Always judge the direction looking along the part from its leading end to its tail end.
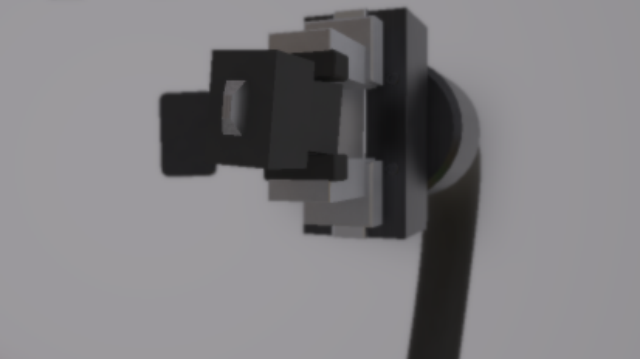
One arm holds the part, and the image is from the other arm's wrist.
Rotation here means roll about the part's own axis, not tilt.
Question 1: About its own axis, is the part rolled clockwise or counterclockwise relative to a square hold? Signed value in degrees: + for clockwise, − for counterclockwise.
+4
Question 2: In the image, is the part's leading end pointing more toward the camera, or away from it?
toward
